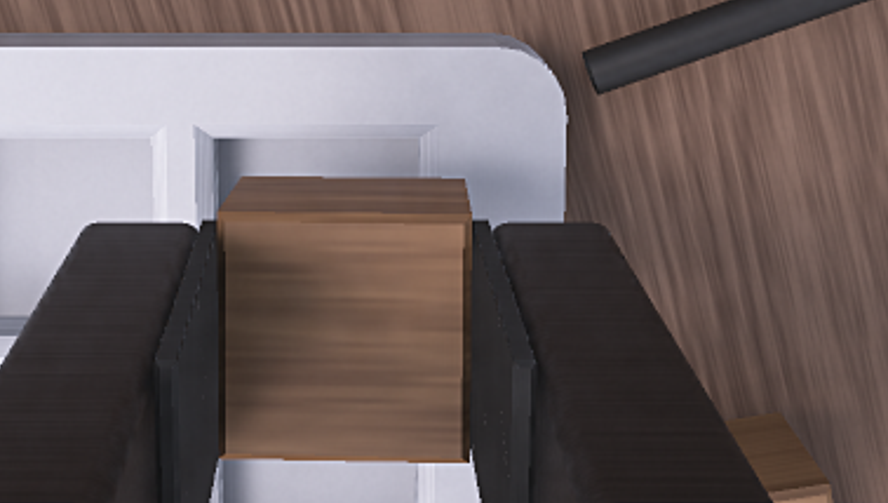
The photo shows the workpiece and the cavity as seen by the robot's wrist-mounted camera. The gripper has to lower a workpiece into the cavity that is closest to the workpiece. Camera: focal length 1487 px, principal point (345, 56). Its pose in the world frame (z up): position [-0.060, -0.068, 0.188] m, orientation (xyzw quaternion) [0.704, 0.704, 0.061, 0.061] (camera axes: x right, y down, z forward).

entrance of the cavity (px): (316, 242)
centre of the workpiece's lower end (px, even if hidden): (353, 285)
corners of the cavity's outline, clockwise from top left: (210, 140), (421, 140), (420, 341), (214, 341)
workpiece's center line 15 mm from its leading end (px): (347, 320)
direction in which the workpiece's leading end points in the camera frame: [0.05, -0.09, 1.00]
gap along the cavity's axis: 15.6 mm
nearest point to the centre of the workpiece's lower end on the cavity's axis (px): (314, 283)
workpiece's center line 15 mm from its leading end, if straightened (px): (353, 332)
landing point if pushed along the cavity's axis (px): (352, 244)
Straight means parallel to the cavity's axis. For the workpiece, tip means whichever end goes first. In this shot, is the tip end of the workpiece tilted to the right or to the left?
It's tilted to the right.
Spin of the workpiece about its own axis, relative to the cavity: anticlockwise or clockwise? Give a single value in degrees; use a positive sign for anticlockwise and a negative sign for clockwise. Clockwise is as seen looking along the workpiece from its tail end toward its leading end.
0.0
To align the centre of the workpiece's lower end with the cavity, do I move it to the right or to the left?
left
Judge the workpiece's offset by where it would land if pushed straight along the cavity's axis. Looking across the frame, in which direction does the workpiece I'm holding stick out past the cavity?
To the right.
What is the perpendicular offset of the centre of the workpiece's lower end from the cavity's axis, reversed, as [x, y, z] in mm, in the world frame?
[-0.2, -4.4, 0.0]
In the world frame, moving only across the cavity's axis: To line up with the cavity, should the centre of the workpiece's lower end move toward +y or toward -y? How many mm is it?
4.4 mm -y
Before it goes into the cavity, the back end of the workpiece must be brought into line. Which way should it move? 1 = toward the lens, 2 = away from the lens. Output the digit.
2
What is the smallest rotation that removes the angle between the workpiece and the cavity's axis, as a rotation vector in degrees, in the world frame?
[-3, 5, 0]
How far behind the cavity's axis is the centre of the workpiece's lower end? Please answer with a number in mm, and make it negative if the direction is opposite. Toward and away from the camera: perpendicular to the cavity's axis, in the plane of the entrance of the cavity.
0.1
